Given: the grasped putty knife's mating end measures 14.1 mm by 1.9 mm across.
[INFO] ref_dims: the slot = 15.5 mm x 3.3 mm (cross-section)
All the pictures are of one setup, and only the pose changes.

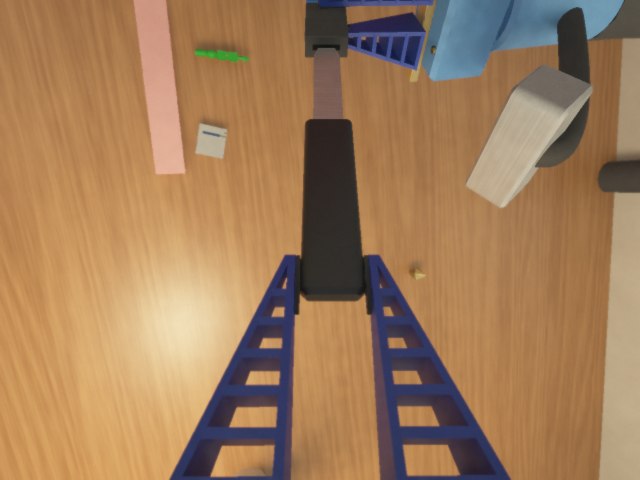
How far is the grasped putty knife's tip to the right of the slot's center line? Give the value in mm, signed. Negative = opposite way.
0.0
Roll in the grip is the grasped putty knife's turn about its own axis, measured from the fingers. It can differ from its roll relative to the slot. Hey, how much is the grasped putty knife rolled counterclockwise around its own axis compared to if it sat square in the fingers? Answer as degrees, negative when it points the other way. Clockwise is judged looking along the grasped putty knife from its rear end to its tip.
0
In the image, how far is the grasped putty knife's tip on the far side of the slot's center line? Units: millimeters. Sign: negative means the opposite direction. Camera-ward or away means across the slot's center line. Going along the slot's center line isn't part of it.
0.0
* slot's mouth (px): (326, 47)
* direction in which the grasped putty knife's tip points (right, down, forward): [0.00, -0.84, 0.55]

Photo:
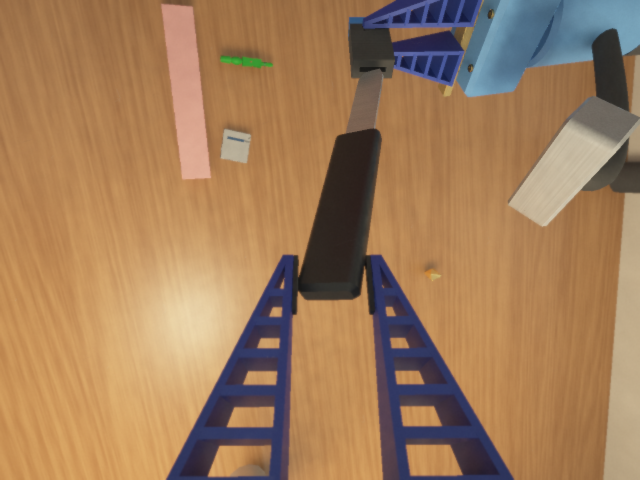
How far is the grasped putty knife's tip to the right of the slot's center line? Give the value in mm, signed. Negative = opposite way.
-0.5
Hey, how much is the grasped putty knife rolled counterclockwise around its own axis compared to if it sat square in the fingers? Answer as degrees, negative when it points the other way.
20
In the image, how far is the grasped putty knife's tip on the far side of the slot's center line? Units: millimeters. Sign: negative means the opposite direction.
-0.1
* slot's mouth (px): (372, 69)
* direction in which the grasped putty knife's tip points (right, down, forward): [0.19, -0.77, 0.61]

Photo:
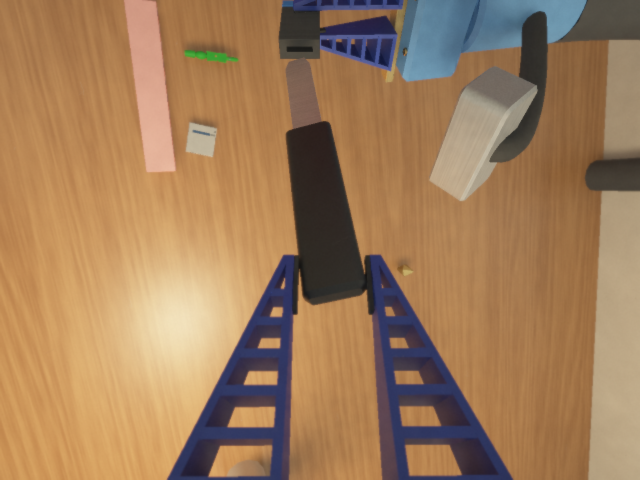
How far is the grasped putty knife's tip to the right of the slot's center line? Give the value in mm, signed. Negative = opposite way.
-1.5
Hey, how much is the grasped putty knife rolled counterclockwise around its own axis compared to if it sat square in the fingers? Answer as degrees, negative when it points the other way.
12
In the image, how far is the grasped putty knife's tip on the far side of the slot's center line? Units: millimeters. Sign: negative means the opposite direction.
-0.5
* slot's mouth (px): (299, 49)
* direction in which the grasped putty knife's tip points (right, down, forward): [-0.12, -0.81, 0.58]

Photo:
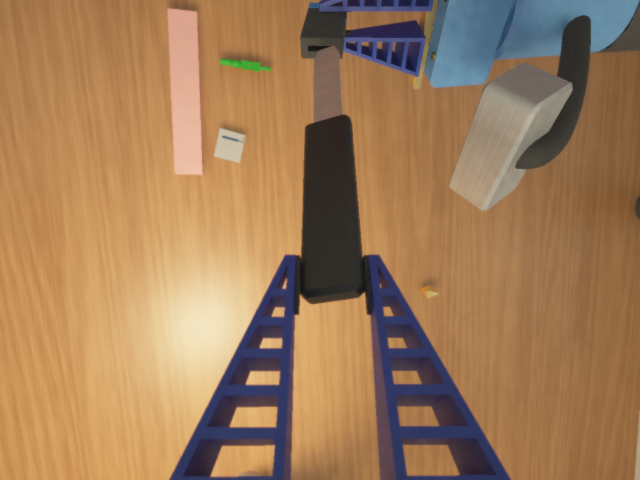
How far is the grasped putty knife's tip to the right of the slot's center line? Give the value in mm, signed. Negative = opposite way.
2.8
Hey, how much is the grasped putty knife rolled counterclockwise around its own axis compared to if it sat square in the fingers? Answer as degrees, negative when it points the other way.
19
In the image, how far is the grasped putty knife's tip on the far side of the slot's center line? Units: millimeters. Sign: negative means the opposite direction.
-3.9
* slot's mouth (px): (321, 48)
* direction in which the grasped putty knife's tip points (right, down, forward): [0.00, -0.84, 0.55]

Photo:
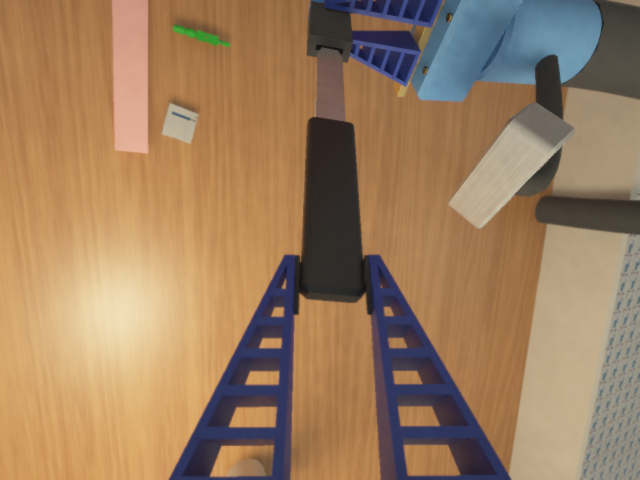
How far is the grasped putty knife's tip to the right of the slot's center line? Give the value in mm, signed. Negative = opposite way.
0.0
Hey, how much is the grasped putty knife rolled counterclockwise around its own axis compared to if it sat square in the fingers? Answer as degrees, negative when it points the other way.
-10
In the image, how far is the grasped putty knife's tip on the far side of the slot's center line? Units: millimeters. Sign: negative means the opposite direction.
-0.1
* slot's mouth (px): (329, 49)
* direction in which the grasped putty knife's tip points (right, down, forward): [0.01, -0.83, 0.55]

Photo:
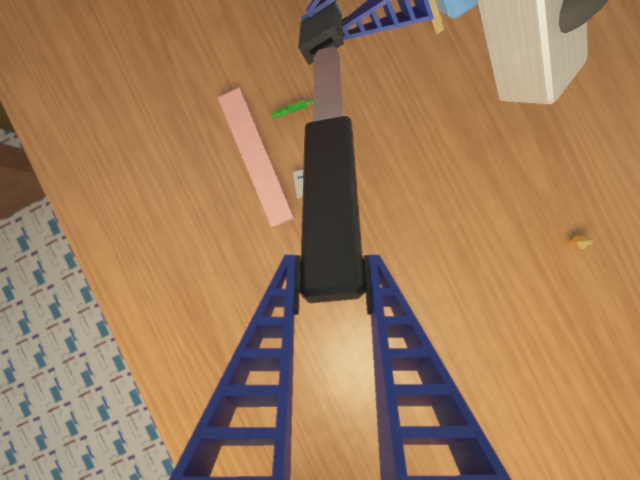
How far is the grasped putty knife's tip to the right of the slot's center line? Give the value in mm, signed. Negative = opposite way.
3.2
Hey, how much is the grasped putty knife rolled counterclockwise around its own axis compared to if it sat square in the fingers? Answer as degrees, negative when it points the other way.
13
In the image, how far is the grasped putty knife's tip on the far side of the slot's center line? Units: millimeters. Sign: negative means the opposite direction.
-3.3
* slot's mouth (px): (320, 46)
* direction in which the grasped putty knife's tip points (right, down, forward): [0.00, -0.84, 0.55]

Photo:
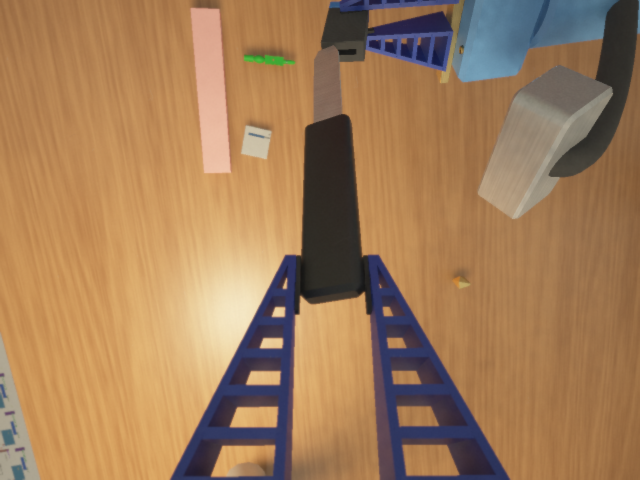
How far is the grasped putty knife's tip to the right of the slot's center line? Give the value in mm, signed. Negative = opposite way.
-9.5
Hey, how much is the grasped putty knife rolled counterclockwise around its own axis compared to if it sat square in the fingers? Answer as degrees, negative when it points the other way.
22
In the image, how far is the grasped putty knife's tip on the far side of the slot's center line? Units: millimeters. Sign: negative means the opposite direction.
-0.7
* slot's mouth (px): (342, 52)
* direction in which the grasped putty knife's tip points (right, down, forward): [0.00, -0.84, 0.55]

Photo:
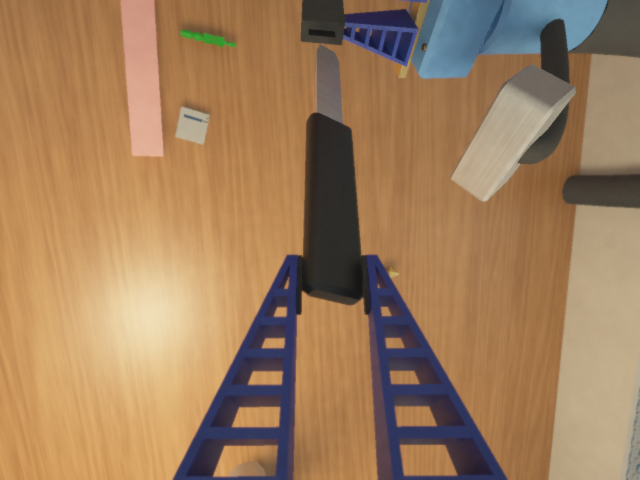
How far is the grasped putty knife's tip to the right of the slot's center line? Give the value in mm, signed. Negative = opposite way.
2.6
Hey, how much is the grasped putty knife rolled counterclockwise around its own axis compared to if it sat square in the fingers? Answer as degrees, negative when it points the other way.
-30
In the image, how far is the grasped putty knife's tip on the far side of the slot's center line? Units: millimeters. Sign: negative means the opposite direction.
4.1
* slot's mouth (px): (322, 33)
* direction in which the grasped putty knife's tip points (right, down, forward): [0.00, -0.84, 0.55]
